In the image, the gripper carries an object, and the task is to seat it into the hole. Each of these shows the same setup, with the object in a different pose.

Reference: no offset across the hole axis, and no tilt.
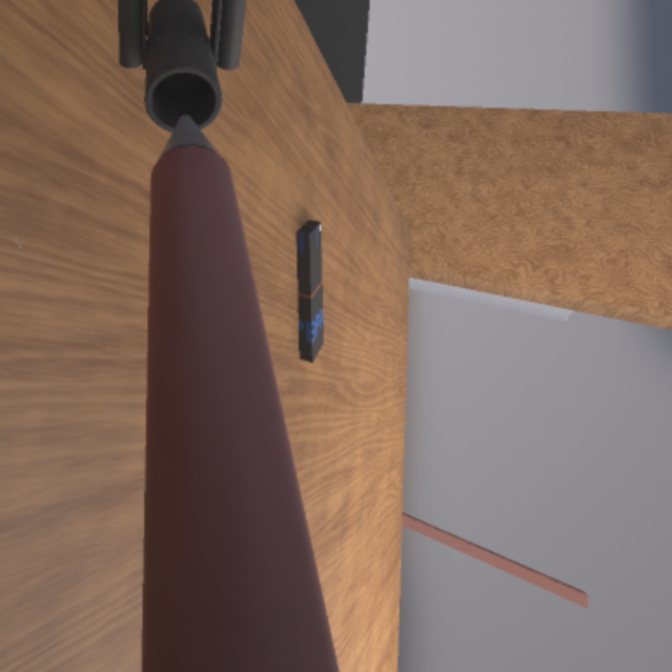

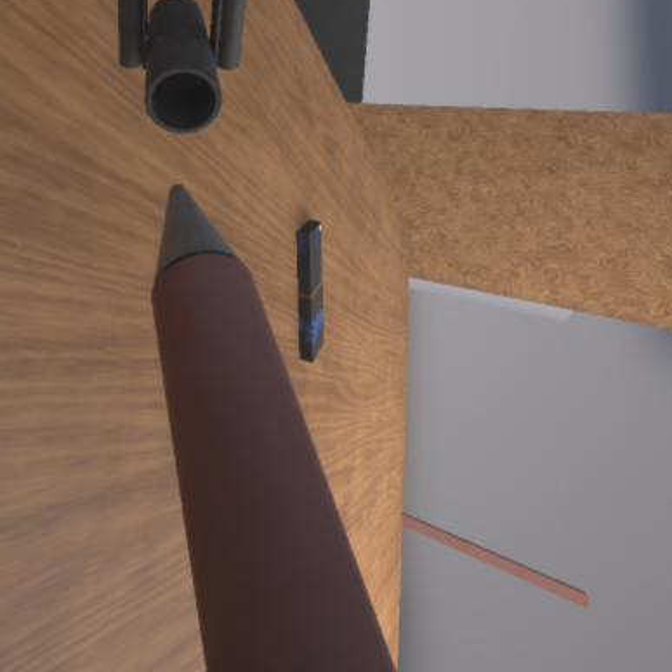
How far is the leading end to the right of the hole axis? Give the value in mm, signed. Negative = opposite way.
-2.3
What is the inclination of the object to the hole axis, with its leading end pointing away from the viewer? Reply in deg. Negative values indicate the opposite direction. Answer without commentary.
-5
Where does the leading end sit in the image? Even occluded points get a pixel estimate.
(176, 189)
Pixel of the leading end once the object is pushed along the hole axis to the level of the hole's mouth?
(172, 102)
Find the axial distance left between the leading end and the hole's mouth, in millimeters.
26.9

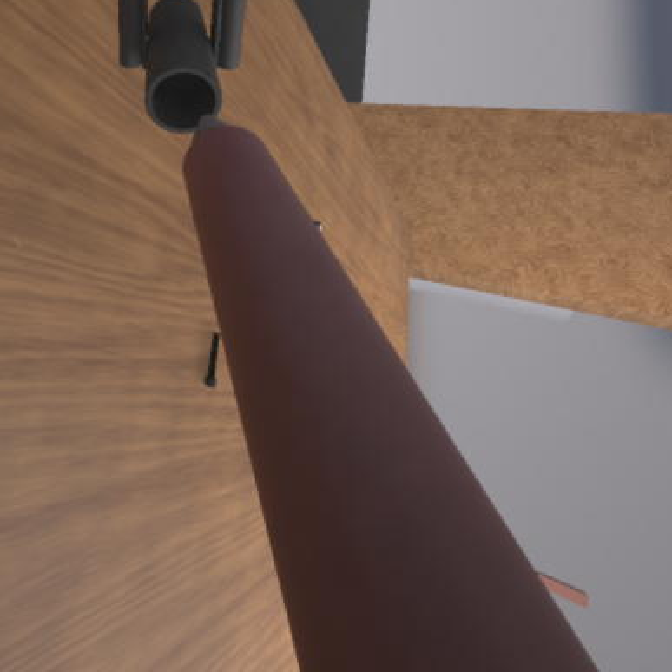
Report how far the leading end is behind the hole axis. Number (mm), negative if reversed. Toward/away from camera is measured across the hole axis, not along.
-2.3
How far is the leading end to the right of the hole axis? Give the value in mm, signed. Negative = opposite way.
3.9
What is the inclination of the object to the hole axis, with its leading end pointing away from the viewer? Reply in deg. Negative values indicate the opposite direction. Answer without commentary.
9
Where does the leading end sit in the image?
(206, 120)
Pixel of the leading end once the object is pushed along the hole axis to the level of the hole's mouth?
(201, 89)
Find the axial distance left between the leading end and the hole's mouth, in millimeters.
11.6

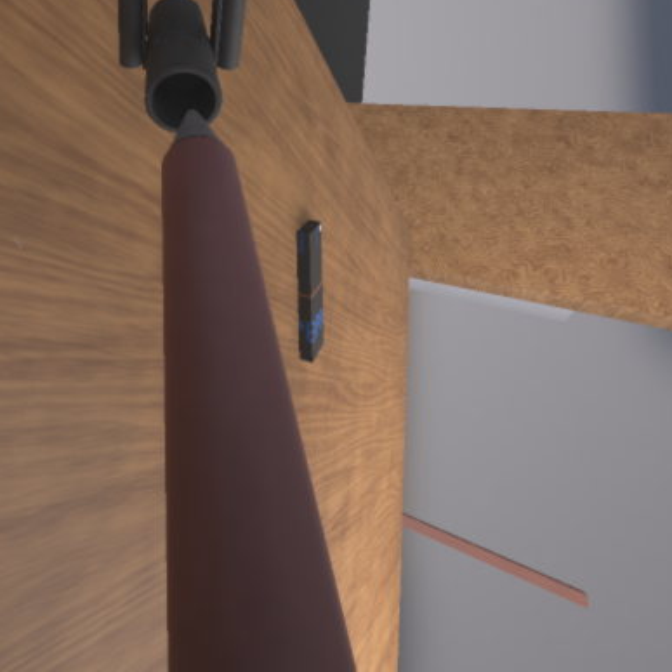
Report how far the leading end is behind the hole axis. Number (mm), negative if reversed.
2.7
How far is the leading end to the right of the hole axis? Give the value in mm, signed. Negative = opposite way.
1.4
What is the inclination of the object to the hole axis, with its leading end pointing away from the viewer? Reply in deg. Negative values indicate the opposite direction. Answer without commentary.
0
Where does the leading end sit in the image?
(192, 114)
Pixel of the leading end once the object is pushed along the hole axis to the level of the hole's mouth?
(192, 112)
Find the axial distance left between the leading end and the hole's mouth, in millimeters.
0.8

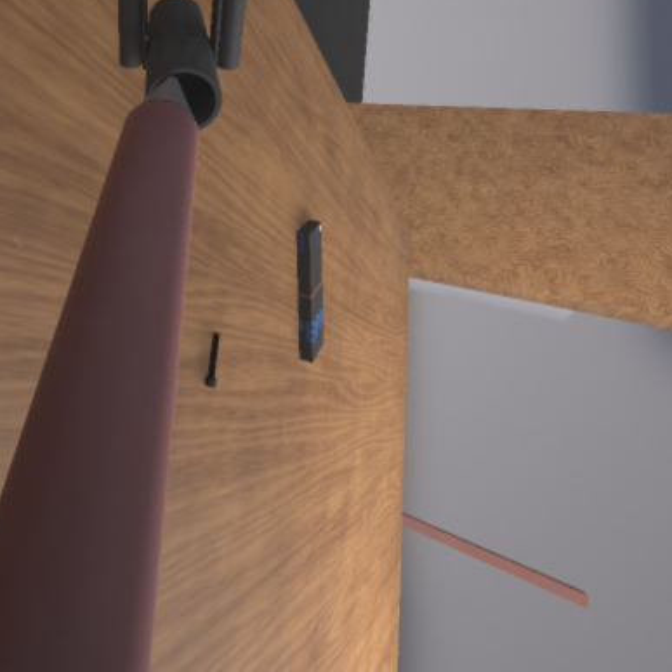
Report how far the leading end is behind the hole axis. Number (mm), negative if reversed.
-4.8
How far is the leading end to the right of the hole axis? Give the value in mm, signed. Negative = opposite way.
-2.0
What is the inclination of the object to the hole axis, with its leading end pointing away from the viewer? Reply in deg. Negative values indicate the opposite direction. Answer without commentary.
-2
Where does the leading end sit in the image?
(171, 81)
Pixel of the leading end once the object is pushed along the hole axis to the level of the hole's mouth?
(171, 80)
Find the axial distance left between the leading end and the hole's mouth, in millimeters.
0.3
